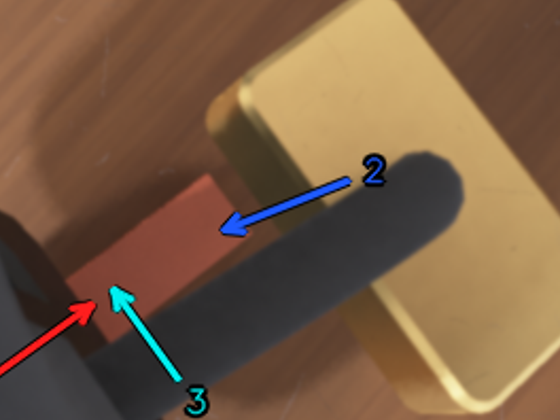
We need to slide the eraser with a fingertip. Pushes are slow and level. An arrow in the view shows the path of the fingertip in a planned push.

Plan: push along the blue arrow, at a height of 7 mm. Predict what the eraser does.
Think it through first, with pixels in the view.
The push goes from (347, 181) to (224, 229).
In the view, it goes mostly left.
The center of mass is at (156, 258).
The push's line passes through the center of mass.
Pushing left, through the center of mass, slides it with almost no turn.
Answer: It slides along with almost no turn.
